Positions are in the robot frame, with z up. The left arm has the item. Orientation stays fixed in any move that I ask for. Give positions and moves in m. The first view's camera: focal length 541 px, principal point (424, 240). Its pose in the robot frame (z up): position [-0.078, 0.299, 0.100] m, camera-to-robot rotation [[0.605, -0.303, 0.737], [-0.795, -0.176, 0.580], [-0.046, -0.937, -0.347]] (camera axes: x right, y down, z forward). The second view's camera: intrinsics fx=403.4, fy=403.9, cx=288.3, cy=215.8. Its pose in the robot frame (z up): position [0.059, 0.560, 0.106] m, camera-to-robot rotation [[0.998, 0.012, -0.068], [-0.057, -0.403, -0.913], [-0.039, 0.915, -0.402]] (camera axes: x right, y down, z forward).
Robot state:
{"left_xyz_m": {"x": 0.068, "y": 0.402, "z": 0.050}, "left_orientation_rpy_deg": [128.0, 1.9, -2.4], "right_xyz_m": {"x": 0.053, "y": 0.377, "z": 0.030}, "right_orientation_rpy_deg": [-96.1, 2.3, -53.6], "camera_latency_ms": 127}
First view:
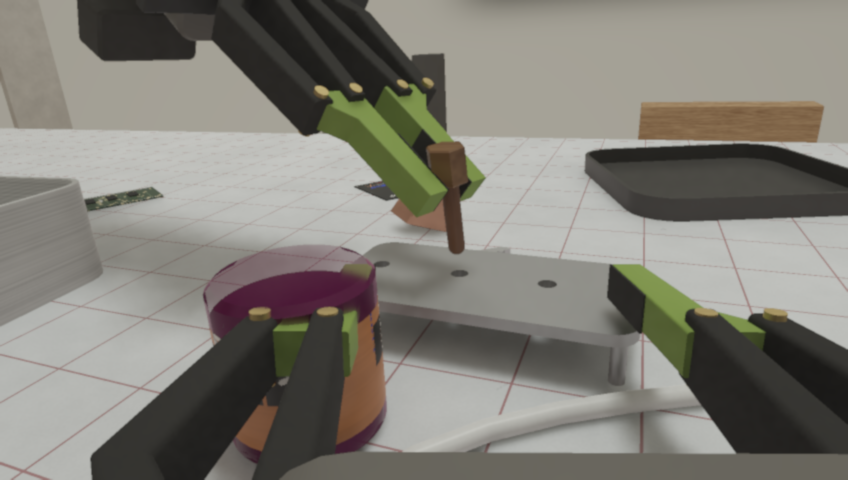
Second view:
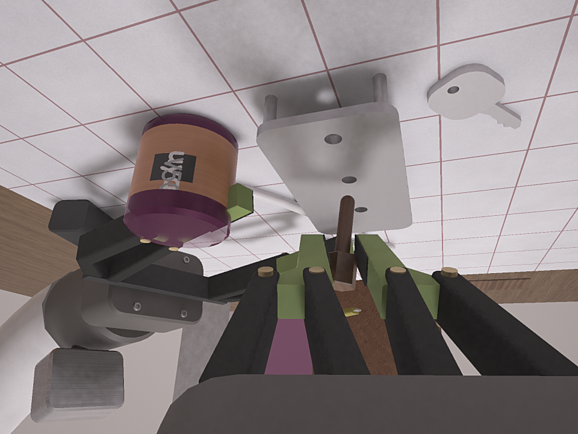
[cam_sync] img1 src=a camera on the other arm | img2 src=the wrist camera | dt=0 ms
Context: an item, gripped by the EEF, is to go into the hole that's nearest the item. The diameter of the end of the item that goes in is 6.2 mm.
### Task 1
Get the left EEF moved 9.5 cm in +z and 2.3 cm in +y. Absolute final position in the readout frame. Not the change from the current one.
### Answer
{"x": 0.068, "y": 0.425, "z": 0.145}
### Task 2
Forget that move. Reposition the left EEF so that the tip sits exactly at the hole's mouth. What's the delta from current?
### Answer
{"x": 0.001, "y": 0.000, "z": -0.008}
